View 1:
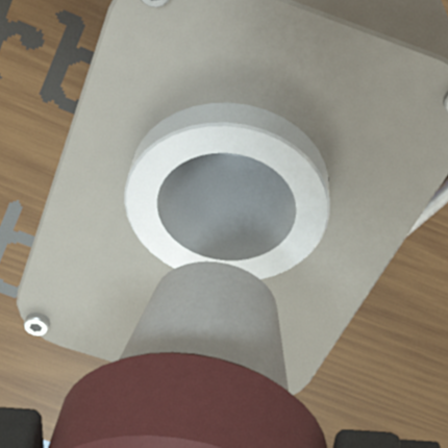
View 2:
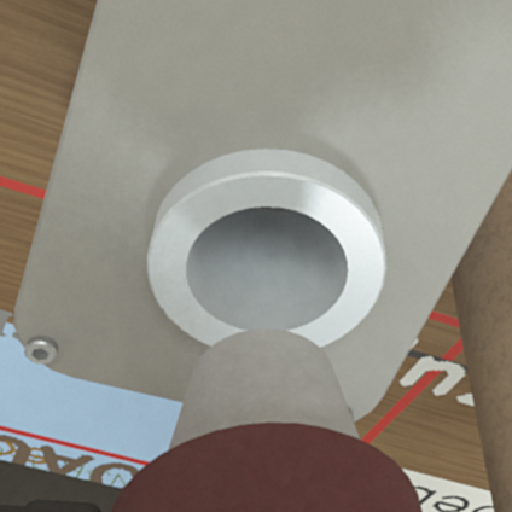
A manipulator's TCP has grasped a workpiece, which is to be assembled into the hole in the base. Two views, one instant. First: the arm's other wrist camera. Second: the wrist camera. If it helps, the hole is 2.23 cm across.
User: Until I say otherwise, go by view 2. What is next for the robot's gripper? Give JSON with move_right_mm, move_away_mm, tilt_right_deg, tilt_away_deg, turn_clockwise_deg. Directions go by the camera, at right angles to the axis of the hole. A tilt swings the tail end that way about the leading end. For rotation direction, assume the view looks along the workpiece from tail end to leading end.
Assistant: {"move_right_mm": 0.0, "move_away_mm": 0.0, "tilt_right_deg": -3, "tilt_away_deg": 2, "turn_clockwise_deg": 0}
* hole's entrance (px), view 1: (226, 209)
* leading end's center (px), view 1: (215, 306)
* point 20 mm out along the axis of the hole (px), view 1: (214, 307)
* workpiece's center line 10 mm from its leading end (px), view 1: (204, 369)
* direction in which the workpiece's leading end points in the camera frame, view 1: [0.12, -0.50, 0.86]
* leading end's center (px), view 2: (263, 383)
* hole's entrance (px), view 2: (267, 272)
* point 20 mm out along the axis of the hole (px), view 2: (263, 385)
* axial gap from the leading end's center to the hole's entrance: 19.7 mm
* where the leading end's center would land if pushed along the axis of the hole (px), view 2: (267, 272)
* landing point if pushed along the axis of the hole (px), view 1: (226, 209)
